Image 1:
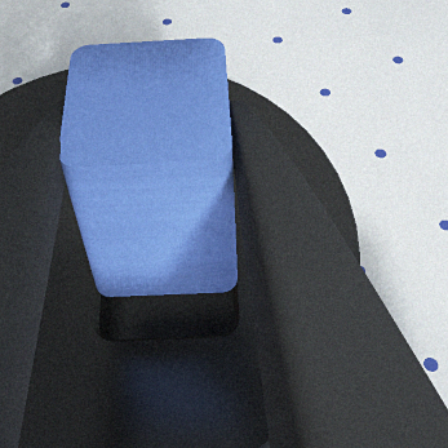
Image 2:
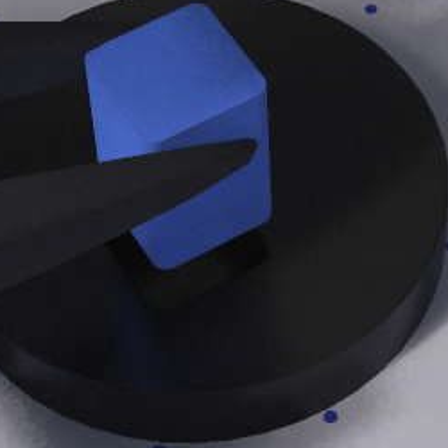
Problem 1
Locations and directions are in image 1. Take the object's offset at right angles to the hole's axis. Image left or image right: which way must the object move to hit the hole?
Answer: Image left
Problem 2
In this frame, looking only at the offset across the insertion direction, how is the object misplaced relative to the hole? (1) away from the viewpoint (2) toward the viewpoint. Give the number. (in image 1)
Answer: 1
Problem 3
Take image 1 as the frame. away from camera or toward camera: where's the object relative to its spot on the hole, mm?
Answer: away from camera, 1.0 mm
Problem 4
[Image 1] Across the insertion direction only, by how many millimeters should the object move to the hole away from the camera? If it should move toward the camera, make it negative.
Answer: -1.0 mm
